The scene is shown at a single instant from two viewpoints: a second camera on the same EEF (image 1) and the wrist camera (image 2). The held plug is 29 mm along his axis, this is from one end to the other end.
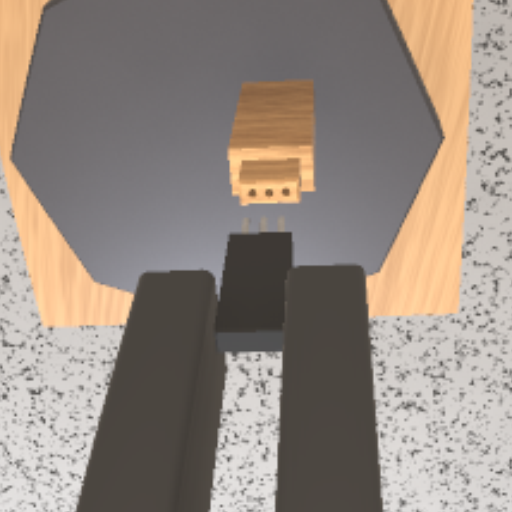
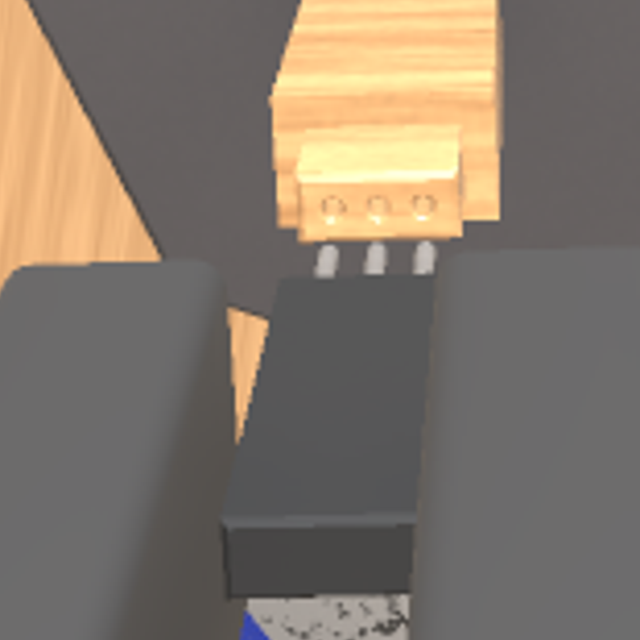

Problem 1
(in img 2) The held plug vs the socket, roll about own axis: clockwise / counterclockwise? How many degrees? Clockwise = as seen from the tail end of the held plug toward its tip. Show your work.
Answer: Across its tip, its midline runs from (320, 253) to (434, 250)
Matched to the socket, that would run from (320, 253) to (434, 250)
So it's rolled about 0°
=> 0°
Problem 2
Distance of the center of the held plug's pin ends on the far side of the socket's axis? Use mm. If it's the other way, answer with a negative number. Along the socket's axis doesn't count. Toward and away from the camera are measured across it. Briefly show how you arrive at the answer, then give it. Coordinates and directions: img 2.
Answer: Img 2: tip at (377, 251), socket at (377, 208)
Img 1: tip at (263, 219), socket at (269, 192)
Let g be the gap along the axis, d the offset away from img 2's camera, and s the offset to the right in img 2
s ≈ 0.3 mm
In img 2 it looks 2.2 mm out along the axis: 0.4 g + 0.92 d = 2.2
In img 1 it looks 3.9 mm out along the axis: 0.48 g - 0.88 d - 0.03 s = 3.9
Solving: g = 7.0 mm, d = -0.6 mm
=> -0.6
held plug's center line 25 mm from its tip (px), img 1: (253, 323)
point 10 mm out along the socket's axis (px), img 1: (265, 226)
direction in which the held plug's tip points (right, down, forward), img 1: [-0.02, -0.58, 0.81]
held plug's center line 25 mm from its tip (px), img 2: (338, 510)
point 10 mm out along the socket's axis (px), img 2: (365, 287)
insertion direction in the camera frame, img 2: [0.03, -0.20, 0.98]
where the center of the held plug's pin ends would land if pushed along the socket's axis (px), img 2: (385, 198)
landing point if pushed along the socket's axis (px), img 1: (266, 196)
